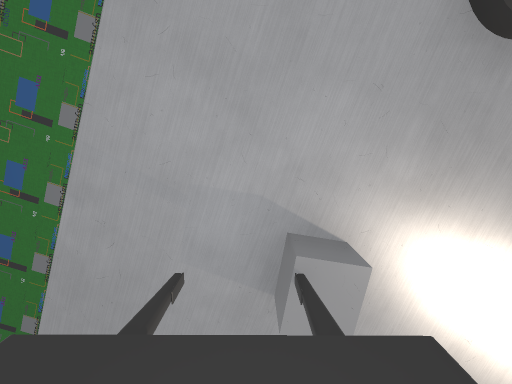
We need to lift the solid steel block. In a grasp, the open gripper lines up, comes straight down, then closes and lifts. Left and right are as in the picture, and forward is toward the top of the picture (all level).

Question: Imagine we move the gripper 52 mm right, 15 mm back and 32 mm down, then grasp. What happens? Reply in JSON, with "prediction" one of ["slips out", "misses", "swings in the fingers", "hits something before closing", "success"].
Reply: {"prediction": "success"}

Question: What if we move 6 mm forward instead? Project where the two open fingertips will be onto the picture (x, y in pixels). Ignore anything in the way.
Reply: (183, 268) and (294, 269)

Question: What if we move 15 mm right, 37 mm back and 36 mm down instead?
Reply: (218, 293) and (303, 294)
